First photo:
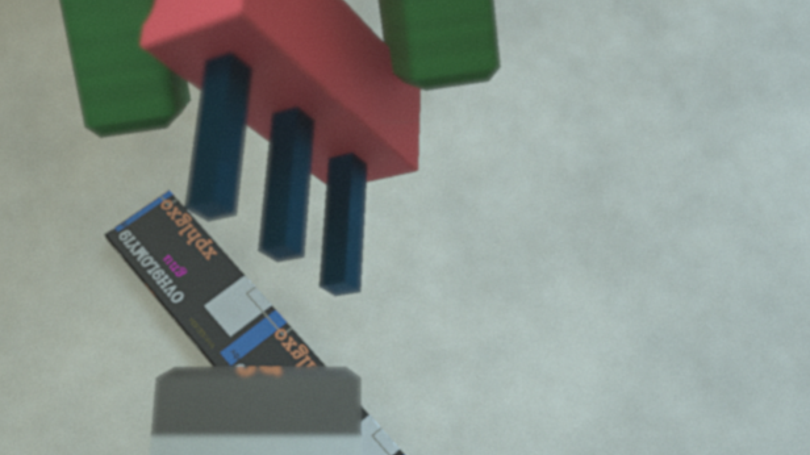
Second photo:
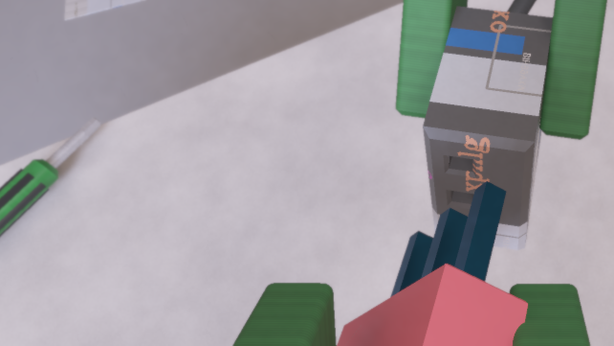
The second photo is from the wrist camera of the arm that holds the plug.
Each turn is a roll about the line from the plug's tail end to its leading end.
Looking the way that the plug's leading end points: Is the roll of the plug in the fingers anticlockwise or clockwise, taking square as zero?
Clockwise
